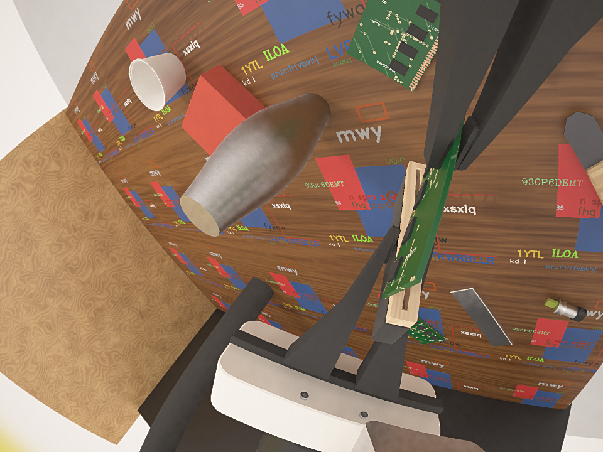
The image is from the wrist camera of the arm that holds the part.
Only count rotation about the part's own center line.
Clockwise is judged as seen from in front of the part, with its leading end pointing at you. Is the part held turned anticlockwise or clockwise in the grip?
anticlockwise
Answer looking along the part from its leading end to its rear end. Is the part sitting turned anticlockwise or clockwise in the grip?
anticlockwise
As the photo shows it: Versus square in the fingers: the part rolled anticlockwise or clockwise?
clockwise
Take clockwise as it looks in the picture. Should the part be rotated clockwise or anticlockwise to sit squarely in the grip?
anticlockwise
